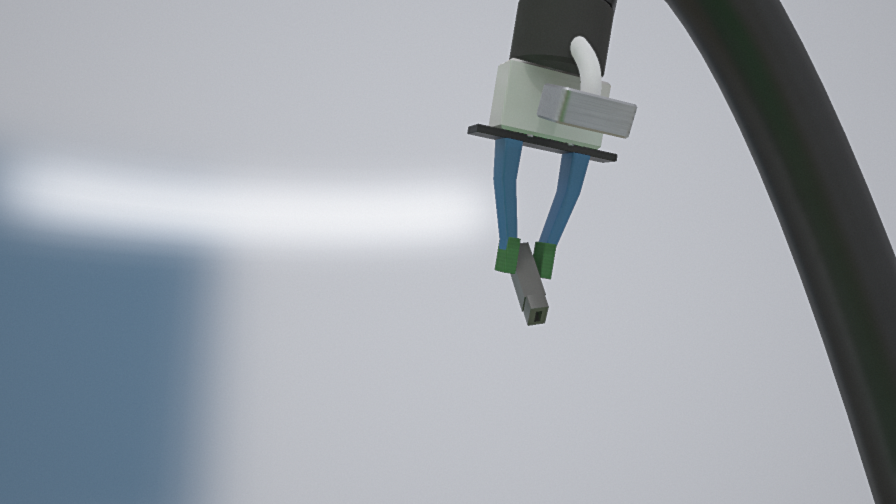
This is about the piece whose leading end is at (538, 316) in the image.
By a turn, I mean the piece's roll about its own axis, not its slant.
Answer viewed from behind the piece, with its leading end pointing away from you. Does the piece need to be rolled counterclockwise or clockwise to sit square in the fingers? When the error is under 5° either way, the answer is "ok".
counterclockwise
